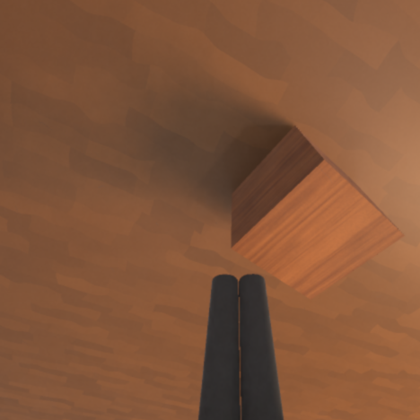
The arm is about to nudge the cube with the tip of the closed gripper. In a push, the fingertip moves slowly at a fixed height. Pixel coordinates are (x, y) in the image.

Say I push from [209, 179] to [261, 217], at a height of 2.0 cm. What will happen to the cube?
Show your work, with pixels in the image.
In the image, it goes mostly right.
The center of mass is at [302, 210]. Projected to the push's height, it's at [299, 203].
The push's line passes below the center of mass.
Pushing right, below the center of mass, turns it counterclockwise.
Answer: It slides, and turns counterclockwise by about 30° (seen from above).
